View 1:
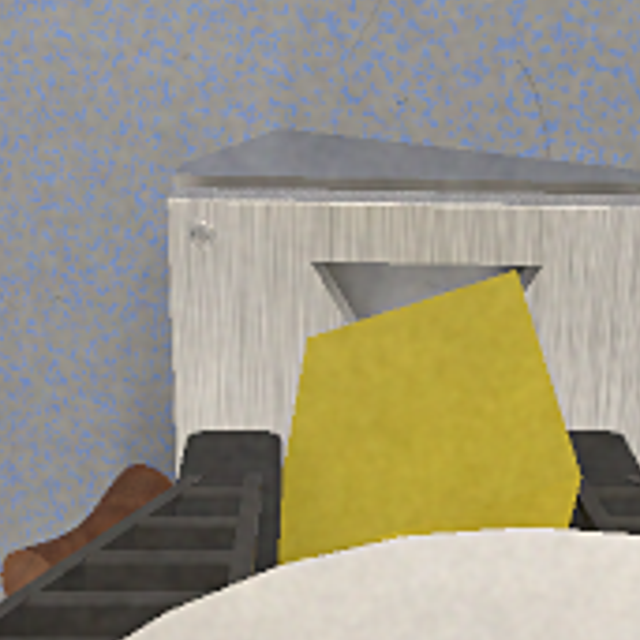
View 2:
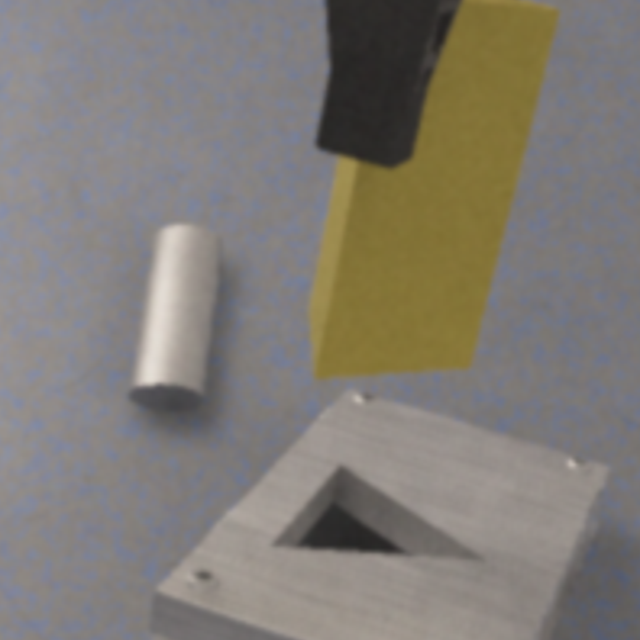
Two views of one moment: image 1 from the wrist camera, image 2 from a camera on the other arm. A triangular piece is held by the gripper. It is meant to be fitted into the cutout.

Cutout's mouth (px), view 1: [424, 326]
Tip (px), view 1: [430, 360]
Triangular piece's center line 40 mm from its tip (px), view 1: [443, 511]
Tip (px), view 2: [364, 351]
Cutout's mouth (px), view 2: [366, 522]
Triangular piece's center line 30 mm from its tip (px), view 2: [404, 168]
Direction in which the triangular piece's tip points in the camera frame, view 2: [-0.18, 0.85, 0.49]
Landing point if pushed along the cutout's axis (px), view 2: [330, 510]
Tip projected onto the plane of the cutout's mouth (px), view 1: [425, 288]
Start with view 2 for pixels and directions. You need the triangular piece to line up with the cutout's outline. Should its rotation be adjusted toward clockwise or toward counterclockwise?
It should be adjusted toward clockwise.
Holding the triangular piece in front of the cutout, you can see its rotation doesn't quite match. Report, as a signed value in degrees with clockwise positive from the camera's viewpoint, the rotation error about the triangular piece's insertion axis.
-21 degrees
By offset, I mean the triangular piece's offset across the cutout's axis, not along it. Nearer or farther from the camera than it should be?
farther
